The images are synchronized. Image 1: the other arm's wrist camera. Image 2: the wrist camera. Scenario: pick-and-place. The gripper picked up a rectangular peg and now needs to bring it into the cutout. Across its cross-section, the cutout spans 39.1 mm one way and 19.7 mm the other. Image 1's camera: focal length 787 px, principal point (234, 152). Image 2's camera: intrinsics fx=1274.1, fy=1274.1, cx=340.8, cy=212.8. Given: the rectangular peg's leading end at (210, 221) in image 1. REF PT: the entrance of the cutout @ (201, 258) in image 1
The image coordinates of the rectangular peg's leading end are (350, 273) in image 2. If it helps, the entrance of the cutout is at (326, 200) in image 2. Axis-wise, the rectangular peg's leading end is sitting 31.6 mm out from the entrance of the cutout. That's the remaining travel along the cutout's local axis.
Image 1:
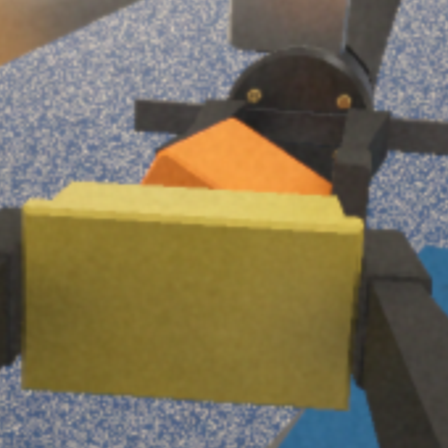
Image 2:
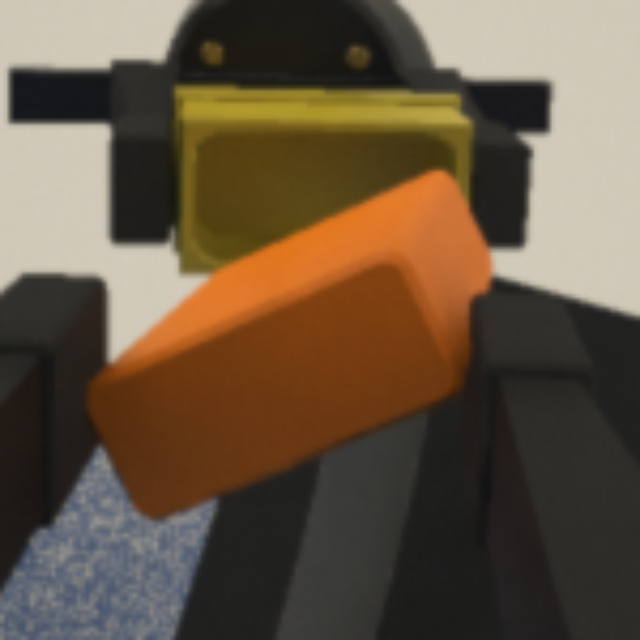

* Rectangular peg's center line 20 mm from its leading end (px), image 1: (239, 198)
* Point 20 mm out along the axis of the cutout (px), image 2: (339, 232)
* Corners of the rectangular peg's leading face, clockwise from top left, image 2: (215, 277), (444, 172), (490, 268), (261, 368)
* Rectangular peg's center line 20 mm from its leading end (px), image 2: (320, 315)
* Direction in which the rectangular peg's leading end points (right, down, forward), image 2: [0.17, -0.19, 0.97]
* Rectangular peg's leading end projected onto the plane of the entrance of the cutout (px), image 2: (328, 216)
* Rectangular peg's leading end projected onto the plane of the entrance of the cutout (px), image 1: (198, 271)
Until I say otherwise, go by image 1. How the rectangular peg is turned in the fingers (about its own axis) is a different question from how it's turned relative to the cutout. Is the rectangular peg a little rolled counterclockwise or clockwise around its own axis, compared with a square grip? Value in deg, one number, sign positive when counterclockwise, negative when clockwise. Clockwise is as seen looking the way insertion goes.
28
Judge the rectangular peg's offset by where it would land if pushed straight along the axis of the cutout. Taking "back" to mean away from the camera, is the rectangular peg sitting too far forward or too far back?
too far back
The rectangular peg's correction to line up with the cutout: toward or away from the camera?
Toward
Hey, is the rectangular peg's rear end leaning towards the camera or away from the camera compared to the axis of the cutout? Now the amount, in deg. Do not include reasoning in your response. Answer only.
5° towards
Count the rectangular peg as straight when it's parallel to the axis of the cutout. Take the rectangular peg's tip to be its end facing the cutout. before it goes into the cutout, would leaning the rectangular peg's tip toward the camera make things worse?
no
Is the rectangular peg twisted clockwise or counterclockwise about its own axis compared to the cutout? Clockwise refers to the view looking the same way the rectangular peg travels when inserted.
Counterclockwise
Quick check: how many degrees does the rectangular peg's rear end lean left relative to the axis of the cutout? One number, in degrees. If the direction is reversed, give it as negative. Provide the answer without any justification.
-15
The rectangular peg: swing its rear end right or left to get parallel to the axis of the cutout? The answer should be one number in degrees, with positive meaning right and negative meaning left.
-15
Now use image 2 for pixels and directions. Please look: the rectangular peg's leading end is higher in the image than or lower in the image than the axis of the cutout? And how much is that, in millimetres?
2.5 mm lower
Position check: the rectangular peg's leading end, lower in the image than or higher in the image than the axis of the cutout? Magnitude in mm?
2.5 mm lower
